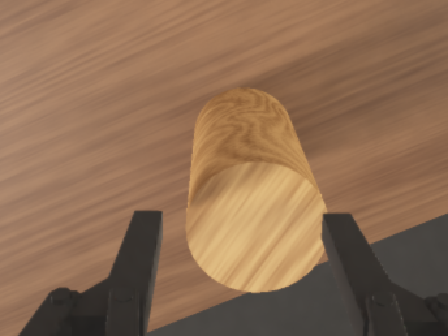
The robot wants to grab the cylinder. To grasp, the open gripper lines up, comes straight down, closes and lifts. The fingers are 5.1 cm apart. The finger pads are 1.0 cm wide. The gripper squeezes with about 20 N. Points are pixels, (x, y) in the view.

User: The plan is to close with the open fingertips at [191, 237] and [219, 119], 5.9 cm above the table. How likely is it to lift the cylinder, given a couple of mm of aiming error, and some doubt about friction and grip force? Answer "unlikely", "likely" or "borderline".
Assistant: borderline
